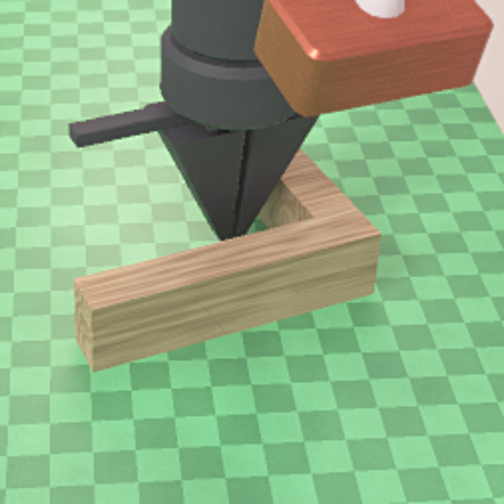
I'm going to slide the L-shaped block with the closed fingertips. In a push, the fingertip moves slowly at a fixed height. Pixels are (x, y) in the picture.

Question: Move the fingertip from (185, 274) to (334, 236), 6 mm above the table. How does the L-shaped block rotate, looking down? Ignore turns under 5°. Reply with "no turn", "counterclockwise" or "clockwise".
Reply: no turn
